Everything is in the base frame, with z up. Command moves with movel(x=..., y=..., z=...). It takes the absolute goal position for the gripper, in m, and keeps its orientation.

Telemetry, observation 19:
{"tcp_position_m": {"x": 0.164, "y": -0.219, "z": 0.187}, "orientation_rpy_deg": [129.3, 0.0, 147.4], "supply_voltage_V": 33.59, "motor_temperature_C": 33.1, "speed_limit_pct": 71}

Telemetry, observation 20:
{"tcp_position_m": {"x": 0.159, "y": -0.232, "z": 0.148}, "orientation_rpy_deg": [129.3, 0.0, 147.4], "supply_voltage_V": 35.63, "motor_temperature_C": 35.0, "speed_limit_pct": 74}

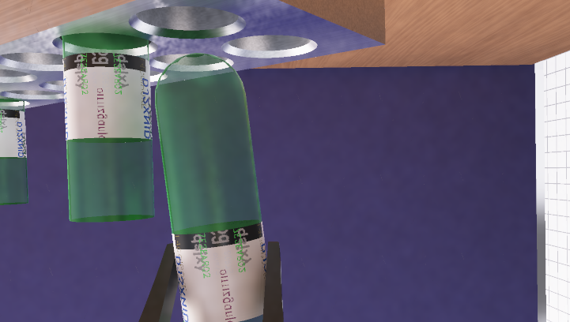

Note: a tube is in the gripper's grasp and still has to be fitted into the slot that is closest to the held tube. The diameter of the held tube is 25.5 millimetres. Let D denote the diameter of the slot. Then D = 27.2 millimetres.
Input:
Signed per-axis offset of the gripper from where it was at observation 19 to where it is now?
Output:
{"x": -0.005, "y": -0.013, "z": -0.039}
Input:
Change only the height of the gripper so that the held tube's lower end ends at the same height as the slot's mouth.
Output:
movel(x=0.159, y=-0.232, z=0.141)
